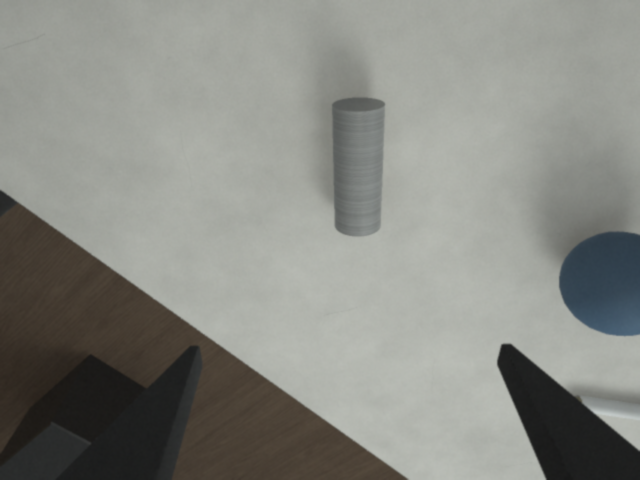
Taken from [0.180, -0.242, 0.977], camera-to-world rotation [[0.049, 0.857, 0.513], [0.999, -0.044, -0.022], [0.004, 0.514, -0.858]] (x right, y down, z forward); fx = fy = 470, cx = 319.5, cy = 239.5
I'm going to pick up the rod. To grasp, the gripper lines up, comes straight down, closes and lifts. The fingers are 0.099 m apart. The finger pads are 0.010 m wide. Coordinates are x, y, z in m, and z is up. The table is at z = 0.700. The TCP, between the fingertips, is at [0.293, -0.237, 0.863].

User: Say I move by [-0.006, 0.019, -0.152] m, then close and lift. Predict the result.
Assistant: It's held firmly, and lifts cleanly.

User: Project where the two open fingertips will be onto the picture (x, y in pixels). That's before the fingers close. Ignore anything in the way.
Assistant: [284, 164] and [448, 163]

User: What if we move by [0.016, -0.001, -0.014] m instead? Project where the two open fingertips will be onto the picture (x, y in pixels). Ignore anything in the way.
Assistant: [214, 359] and [478, 357]
